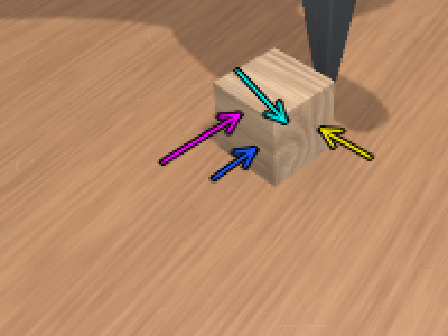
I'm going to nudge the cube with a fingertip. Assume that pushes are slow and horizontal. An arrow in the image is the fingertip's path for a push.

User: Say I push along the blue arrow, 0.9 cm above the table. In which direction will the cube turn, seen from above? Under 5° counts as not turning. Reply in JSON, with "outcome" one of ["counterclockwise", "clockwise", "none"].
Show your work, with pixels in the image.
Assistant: The push goes from (213, 178) to (254, 149).
In the image, it goes mostly right.
The center of mass is at (274, 115). Projected to the push's height, it's at (274, 133).
The push's line passes through the center of mass.
Pushing right, through the center of mass, slides it with almost no turn.
Answer: {"outcome": "none"}
